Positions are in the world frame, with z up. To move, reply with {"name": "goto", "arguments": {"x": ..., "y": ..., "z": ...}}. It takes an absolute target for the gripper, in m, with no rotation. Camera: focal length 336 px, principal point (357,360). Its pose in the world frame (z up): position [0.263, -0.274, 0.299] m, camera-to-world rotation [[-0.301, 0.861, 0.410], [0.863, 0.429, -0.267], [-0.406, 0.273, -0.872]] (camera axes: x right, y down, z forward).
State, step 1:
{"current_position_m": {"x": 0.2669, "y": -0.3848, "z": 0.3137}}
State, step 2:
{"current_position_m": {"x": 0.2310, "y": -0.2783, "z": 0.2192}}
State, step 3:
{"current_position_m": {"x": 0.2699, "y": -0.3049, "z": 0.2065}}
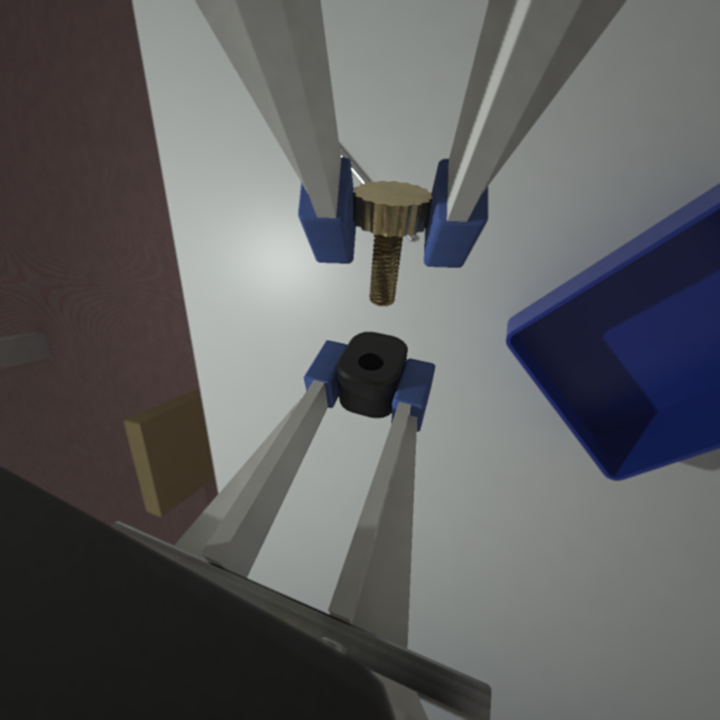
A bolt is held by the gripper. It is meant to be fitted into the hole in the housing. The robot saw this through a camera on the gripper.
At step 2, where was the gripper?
{"x": 0.2310, "y": -0.2783, "z": 0.2192}
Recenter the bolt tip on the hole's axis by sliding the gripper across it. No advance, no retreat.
{"name": "goto", "arguments": {"x": 0.2711, "y": -0.3068, "z": 0.2086}}
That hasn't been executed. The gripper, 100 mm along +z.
{"name": "goto", "arguments": {"x": 0.2699, "y": -0.3049, "z": 0.3065}}
